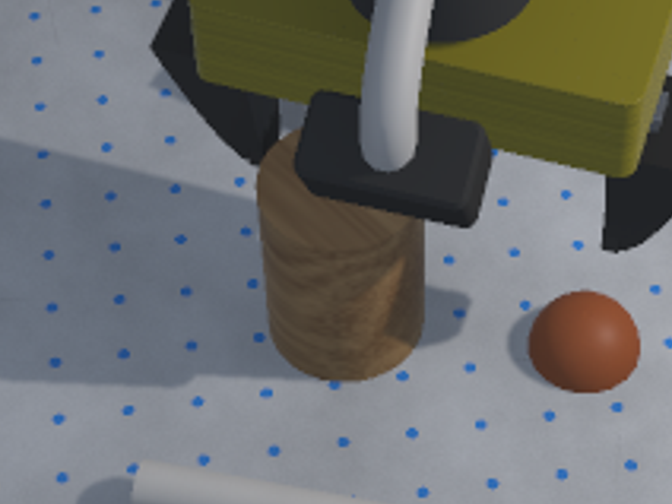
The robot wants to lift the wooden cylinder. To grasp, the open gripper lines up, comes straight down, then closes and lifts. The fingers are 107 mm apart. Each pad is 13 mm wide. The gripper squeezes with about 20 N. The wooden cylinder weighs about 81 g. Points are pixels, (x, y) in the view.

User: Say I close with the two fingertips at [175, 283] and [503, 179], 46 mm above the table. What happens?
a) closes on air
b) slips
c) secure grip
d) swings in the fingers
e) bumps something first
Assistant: c
